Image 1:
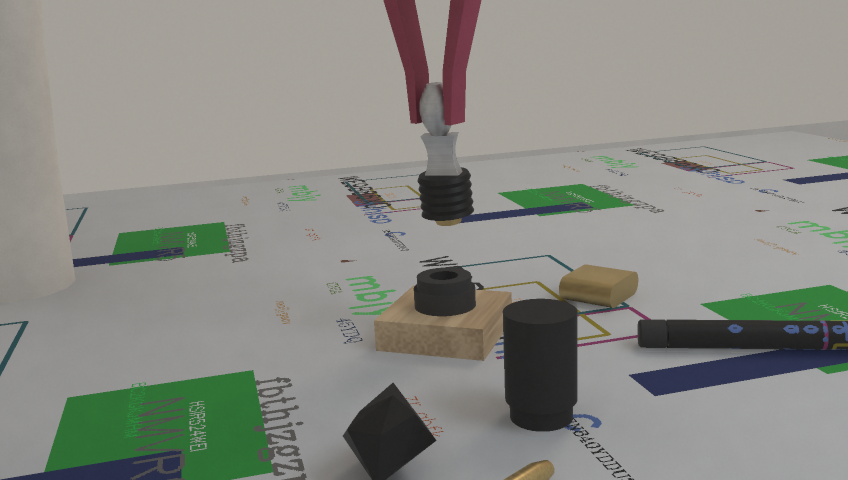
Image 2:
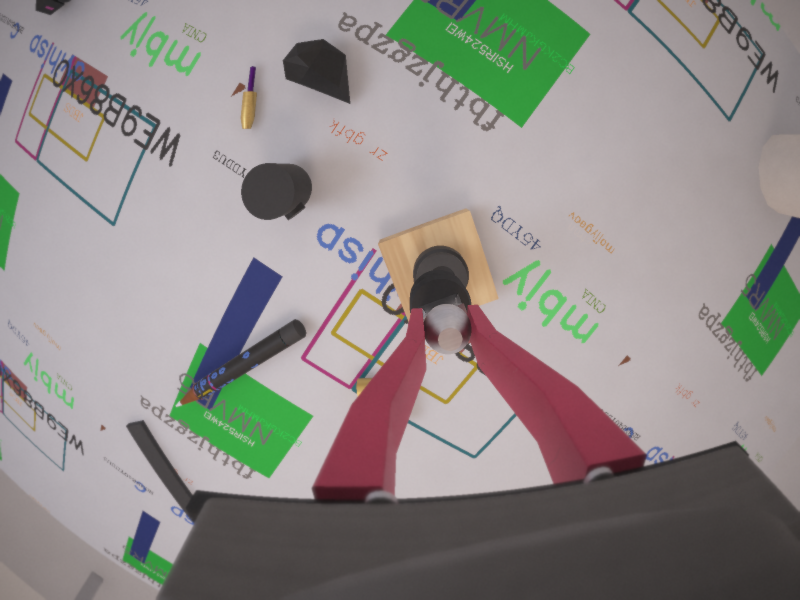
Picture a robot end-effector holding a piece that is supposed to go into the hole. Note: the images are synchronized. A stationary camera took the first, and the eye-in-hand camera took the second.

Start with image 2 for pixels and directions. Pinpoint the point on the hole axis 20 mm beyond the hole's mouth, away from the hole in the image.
(444, 289)
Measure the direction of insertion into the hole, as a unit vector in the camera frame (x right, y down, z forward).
[0.00, -0.30, 0.95]
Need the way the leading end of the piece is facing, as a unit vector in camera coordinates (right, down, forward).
[0.01, -0.20, 0.98]
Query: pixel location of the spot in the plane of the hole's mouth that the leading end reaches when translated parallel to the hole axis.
(434, 280)
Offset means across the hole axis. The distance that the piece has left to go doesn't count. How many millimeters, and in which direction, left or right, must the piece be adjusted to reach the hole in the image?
4.6 mm, right
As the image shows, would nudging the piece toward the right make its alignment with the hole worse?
No
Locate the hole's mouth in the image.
(442, 279)
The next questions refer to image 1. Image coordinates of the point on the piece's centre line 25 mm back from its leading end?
(444, 176)
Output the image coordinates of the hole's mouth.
(443, 275)
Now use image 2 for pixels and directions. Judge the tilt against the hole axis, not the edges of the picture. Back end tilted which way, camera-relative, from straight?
Toward the camera.
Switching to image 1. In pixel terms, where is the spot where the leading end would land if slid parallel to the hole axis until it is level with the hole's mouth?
(451, 276)
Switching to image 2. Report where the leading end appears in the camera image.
(437, 295)
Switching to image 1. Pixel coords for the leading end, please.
(448, 221)
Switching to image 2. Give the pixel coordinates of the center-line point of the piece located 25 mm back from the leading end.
(440, 306)
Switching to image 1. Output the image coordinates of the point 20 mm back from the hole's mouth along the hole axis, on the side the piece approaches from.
(442, 239)
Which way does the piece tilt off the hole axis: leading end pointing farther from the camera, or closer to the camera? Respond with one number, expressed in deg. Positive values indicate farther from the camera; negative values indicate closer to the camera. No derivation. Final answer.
4.8
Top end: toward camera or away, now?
toward
